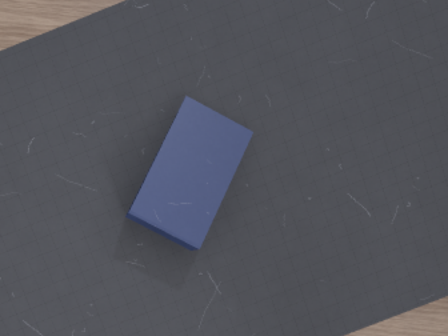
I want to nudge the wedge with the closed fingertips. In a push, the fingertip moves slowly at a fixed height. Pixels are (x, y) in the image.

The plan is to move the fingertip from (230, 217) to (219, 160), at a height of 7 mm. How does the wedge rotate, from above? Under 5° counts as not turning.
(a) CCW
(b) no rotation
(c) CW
a
